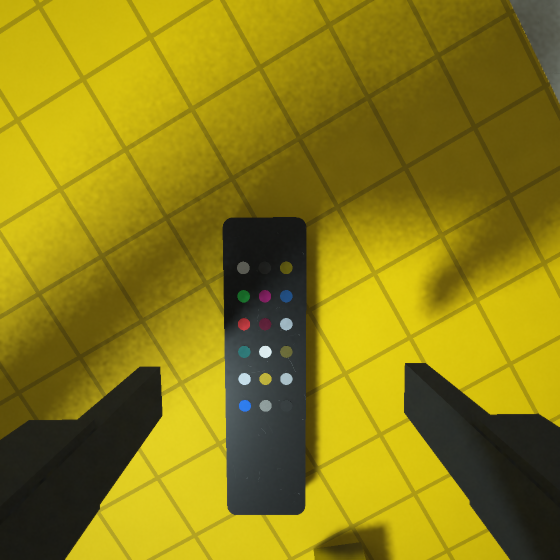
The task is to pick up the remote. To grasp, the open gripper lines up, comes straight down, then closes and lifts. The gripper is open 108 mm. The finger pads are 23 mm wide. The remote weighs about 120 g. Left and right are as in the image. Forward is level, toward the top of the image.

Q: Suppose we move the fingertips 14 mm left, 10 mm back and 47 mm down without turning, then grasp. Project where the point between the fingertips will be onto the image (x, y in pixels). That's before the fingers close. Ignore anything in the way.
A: [257, 373]

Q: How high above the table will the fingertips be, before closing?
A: 17 mm

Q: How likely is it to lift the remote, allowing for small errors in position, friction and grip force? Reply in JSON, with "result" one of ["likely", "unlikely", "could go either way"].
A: {"result": "could go either way"}

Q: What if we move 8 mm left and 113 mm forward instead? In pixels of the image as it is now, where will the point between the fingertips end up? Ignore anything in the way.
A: [264, 127]

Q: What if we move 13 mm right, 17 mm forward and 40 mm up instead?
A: [324, 388]
